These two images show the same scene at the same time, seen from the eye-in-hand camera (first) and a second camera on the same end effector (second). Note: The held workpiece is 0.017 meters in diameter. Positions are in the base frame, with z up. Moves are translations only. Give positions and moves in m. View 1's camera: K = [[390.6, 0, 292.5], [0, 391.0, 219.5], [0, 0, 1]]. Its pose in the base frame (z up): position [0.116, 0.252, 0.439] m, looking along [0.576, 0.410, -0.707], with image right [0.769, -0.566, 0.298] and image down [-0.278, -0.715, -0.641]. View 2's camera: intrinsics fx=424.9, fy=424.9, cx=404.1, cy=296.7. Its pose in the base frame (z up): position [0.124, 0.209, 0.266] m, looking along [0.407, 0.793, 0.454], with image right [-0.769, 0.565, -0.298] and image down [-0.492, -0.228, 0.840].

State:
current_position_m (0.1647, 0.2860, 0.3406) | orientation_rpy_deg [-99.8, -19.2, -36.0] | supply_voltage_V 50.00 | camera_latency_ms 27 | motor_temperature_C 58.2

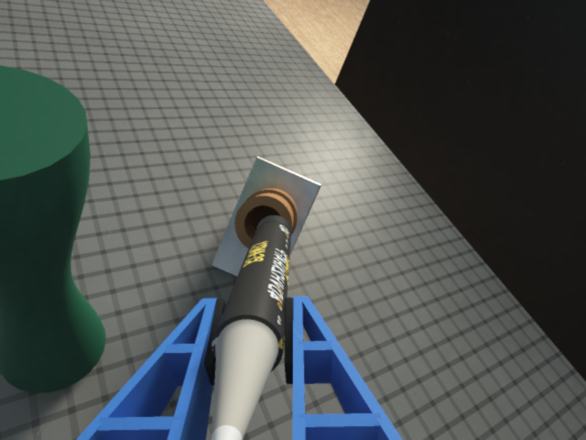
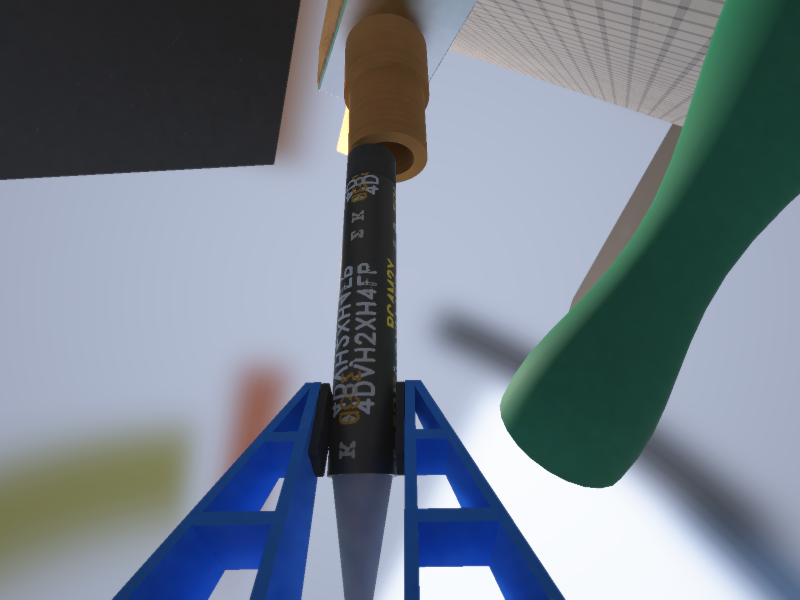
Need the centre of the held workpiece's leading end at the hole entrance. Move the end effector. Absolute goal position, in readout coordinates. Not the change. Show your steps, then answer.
Now at (0.1647, 0.2860, 0.3406)
Move by (-0.0020, 0.0065, -0.0010)
x: 0.1647 - 0.0020 = 0.1627
y: 0.2860 + 0.0065 = 0.2925
z: 0.3406 - 0.0010 = 0.3396
Answer: (0.1627, 0.2925, 0.3396)

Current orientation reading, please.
[-99.8, -19.2, -36.0]
